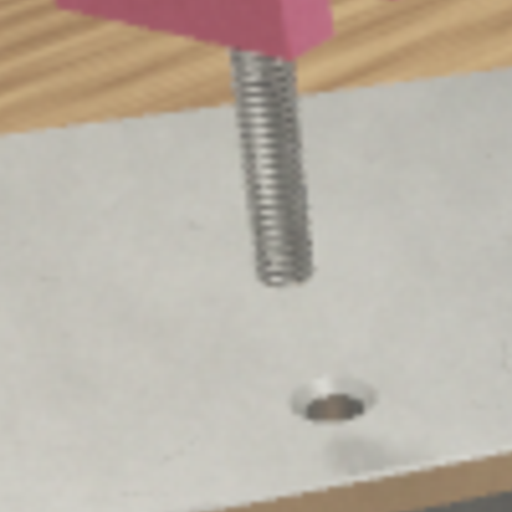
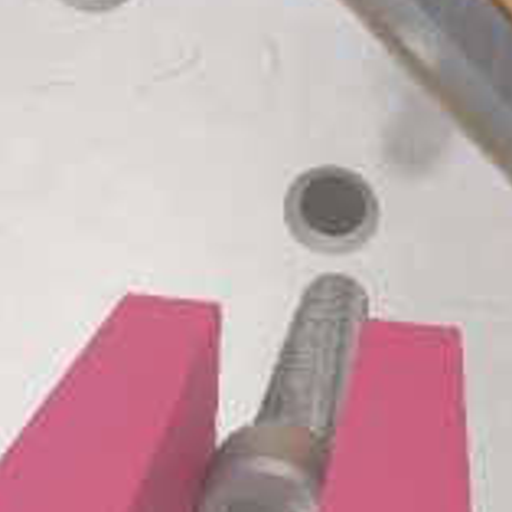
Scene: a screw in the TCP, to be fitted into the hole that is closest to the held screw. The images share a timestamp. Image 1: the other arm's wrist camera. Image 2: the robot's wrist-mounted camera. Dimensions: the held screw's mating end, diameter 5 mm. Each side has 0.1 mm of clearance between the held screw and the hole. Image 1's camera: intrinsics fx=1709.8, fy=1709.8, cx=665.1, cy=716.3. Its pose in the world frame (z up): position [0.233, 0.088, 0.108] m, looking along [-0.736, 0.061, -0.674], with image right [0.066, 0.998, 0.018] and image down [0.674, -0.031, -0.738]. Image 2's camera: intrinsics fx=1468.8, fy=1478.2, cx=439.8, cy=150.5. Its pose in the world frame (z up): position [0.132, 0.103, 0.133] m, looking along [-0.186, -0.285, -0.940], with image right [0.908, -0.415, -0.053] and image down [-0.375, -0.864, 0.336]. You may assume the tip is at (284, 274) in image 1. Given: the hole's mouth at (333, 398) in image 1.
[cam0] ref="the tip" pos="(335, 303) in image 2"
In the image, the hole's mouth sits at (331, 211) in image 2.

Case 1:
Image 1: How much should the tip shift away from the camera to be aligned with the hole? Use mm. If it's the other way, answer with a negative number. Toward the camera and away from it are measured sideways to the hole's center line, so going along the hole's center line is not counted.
0
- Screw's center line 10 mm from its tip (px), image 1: (272, 159)
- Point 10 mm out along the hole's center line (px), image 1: (319, 296)
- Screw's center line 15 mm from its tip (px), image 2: (303, 401)
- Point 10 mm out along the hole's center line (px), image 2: (314, 263)
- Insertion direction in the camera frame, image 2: [0.05, -0.34, 0.94]
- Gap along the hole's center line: 12 mm
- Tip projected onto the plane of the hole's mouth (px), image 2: (354, 234)
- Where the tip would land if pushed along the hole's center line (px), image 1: (303, 404)
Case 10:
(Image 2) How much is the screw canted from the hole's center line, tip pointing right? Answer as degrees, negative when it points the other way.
1
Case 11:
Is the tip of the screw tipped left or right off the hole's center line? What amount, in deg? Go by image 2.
1 degree right
